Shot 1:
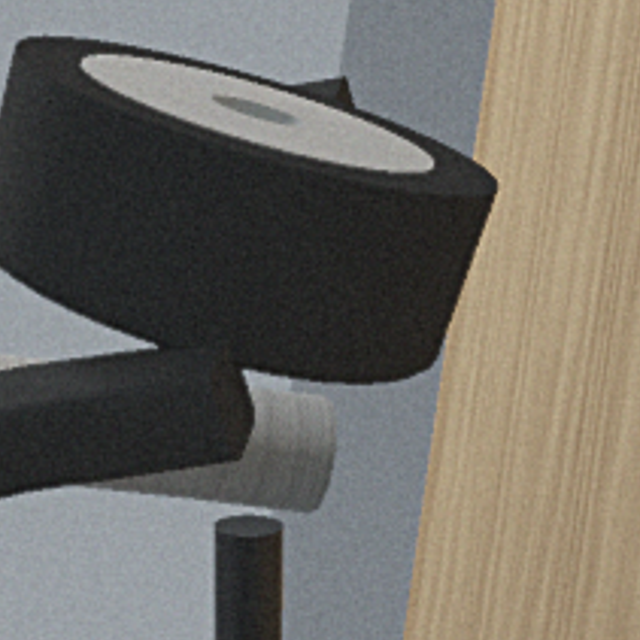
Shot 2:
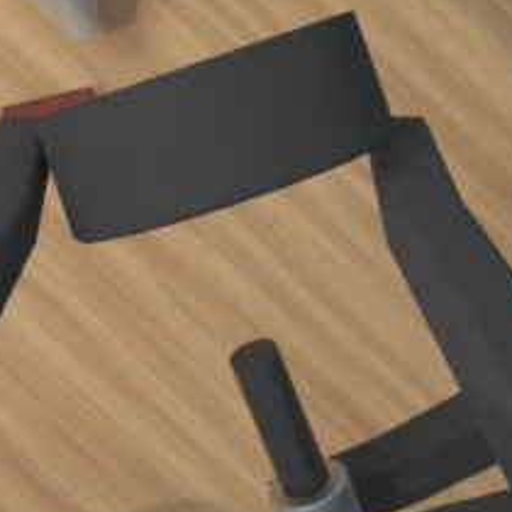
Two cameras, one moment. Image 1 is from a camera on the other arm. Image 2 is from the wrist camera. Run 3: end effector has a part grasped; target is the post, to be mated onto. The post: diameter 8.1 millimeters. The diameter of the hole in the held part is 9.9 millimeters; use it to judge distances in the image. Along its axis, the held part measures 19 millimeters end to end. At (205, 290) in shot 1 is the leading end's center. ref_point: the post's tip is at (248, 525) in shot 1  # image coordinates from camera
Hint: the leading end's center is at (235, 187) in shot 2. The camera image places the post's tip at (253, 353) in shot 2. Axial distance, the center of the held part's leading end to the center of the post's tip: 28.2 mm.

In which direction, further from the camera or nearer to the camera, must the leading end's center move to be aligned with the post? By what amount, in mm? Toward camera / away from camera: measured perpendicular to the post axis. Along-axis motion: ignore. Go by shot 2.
further, 3.9 mm
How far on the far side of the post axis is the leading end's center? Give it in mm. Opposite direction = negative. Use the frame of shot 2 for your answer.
-3.9
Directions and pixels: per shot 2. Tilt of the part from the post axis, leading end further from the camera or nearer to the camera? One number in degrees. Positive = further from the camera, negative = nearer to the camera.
-17
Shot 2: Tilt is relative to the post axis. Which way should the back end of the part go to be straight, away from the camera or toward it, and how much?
Toward the camera, 17 degrees.
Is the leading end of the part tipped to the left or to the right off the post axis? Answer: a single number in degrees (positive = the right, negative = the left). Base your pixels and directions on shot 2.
-3
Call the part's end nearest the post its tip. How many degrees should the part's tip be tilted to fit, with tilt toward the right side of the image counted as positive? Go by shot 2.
3°
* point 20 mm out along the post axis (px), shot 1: (249, 353)
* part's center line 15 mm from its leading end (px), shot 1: (246, 151)
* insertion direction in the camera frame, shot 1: [0.02, 0.95, 0.32]
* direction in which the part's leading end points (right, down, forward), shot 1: [-0.26, 0.88, 0.40]
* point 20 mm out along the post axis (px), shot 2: (207, 242)
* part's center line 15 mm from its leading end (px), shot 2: (202, 91)
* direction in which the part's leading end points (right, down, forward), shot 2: [0.32, 0.94, -0.08]
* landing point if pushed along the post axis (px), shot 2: (300, 348)
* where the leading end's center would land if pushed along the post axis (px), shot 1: (207, 543)
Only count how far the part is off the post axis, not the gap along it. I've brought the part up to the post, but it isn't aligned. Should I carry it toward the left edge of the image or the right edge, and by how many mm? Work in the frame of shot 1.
The right edge, 4.7 mm
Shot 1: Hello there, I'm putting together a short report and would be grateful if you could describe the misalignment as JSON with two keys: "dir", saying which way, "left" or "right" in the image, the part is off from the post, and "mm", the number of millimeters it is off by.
{"dir": "left", "mm": 4.7}
